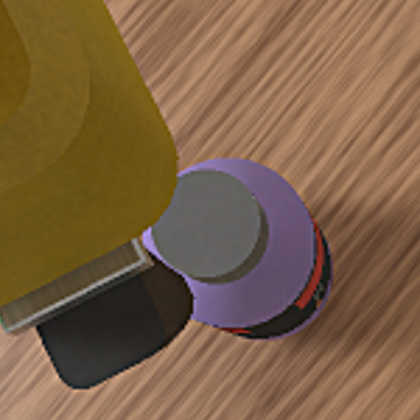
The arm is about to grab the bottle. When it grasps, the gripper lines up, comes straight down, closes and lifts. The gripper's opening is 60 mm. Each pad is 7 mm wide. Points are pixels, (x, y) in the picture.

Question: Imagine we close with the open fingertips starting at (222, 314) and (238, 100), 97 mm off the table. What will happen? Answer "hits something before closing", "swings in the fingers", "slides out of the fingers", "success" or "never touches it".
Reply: success
